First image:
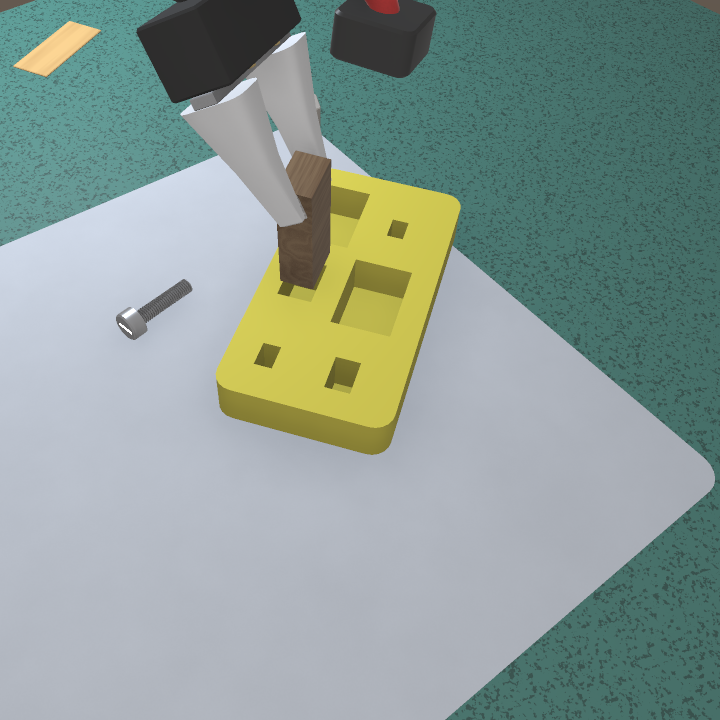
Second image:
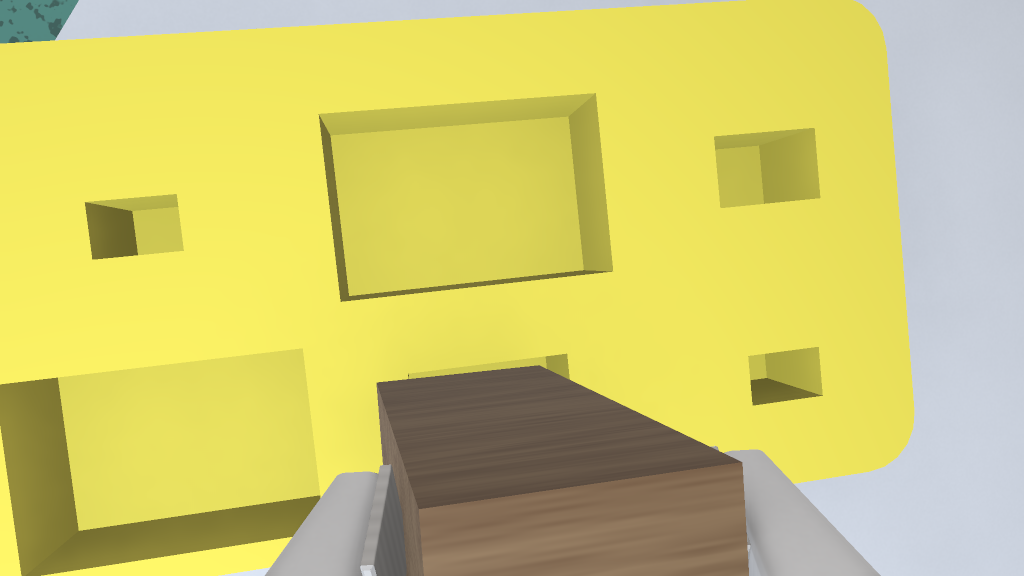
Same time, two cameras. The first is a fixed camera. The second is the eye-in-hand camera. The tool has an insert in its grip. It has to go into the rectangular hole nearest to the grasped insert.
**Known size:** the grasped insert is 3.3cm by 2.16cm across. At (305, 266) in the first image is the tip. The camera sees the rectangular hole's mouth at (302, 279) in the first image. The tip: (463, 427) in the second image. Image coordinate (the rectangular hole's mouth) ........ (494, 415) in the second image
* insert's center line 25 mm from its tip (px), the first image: (304, 239)
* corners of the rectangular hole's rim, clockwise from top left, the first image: (294, 257), (326, 265), (310, 302), (277, 293)
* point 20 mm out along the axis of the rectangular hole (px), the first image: (302, 256)
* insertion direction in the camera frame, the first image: [-0.05, 0.63, 0.78]
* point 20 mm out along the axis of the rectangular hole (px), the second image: (508, 438)
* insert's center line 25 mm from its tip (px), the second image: (488, 457)
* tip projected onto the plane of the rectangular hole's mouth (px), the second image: (461, 421)
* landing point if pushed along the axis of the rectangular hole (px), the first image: (305, 272)
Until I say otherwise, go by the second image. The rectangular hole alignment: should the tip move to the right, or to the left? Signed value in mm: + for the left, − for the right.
-6.9
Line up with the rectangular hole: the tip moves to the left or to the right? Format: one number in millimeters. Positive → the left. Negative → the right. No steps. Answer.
-6.9
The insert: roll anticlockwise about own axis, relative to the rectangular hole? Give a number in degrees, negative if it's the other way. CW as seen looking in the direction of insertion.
-2
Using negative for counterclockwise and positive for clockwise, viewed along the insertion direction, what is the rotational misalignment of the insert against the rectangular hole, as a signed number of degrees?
+2°
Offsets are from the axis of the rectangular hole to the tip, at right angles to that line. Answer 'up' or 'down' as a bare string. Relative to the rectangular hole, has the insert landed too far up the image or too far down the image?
down
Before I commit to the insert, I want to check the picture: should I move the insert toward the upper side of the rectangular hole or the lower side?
Move it toward the upper side in the picture.
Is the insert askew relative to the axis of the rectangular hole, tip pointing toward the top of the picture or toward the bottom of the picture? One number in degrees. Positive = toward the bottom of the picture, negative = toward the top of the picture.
1
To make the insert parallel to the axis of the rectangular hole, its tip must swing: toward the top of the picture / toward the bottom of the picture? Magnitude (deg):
up, 1°
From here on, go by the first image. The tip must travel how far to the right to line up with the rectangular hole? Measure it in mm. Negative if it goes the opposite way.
-1.9
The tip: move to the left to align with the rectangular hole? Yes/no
yes
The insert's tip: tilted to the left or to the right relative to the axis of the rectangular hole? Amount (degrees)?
right, 1°
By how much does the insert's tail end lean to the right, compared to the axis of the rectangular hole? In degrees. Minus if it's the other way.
-1
